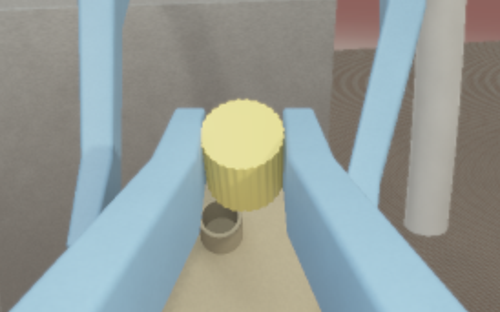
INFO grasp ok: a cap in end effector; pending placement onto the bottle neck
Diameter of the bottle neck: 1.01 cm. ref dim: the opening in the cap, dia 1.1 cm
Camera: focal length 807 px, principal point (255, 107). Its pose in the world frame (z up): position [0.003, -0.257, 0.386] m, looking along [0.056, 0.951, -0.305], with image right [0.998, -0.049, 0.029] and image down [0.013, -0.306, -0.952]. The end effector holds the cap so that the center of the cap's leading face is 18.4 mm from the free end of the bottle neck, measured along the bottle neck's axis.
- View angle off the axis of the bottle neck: 26°
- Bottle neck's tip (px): (219, 216)
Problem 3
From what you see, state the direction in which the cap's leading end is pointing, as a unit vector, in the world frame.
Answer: [0.08, 0.59, -0.80]
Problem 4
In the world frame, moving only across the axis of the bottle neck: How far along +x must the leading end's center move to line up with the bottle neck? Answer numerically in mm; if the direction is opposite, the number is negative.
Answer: -6.1
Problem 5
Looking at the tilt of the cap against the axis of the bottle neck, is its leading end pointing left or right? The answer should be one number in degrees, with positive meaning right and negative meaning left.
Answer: 1
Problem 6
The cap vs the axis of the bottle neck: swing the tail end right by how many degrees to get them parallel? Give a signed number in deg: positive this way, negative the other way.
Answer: 1
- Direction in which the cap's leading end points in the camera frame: [0.03, 0.58, 0.81]
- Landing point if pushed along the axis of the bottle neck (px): (246, 216)
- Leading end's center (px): (245, 177)
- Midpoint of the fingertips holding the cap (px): (244, 145)
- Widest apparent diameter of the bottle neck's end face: 44 px
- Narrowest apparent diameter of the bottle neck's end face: 40 px
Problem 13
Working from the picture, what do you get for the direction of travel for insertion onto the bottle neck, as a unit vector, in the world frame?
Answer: [0.06, 0.63, -0.78]
